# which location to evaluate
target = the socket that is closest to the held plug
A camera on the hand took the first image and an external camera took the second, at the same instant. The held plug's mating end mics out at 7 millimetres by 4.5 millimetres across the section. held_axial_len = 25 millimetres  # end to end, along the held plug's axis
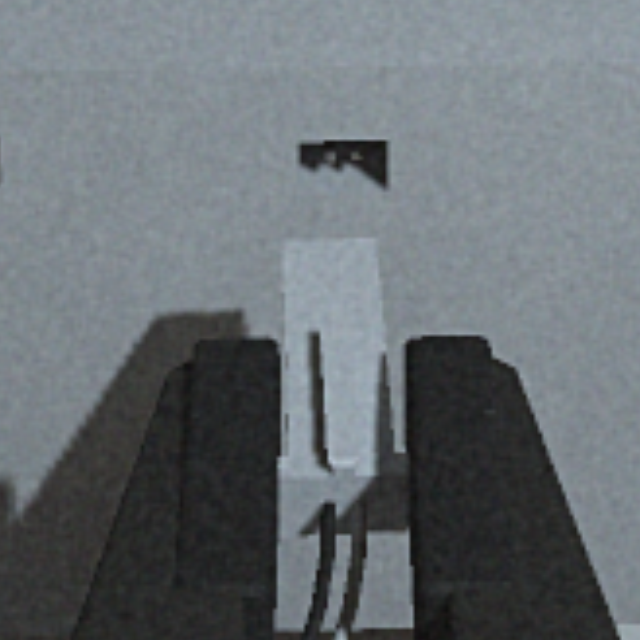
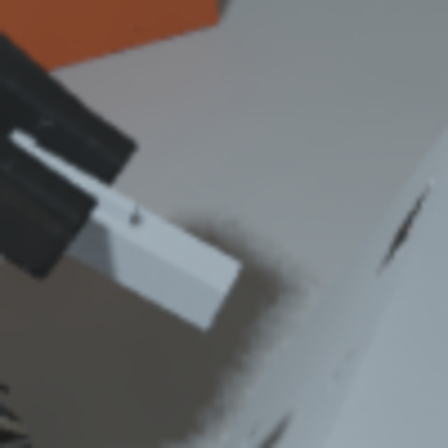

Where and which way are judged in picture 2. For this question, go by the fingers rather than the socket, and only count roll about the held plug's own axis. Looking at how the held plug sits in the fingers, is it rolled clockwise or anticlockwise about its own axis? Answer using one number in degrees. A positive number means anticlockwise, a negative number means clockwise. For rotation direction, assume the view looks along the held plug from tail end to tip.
0
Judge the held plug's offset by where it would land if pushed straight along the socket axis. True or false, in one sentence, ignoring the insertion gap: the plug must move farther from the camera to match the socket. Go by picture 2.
False, it must not move farther from the camera.
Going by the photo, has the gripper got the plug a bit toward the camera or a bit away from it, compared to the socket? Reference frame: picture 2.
A bit away from the camera, 1.2 mm.
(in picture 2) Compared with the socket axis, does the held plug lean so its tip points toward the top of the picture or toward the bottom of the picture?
Up
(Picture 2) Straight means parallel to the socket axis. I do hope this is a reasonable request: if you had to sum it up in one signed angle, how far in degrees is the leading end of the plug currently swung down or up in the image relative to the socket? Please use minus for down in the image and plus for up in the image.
+4°
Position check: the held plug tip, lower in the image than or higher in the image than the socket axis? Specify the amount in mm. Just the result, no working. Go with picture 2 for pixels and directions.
0.6 mm higher
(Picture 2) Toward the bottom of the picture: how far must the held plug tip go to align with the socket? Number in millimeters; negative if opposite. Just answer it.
0.6
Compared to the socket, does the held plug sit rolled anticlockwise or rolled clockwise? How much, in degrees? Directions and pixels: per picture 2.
0 degrees
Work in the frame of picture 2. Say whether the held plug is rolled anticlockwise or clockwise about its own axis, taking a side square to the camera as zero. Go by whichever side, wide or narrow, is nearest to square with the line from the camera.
Clockwise
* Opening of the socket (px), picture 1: (343, 167)
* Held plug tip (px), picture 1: (329, 261)
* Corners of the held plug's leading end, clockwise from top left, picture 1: (282, 238), (375, 235), (375, 283), (283, 286)
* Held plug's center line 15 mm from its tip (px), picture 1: (337, 397)
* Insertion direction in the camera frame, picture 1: [-0.01, -0.37, 0.93]
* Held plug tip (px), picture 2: (225, 297)
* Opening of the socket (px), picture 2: (335, 377)
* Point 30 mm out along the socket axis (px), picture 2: (75, 204)
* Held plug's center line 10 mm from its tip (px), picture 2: (134, 246)
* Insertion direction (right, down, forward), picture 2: [0.81, 0.56, 0.18]
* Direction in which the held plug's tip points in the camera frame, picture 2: [0.85, 0.49, 0.18]
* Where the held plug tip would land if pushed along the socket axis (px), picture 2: (337, 372)
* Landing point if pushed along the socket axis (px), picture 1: (327, 167)
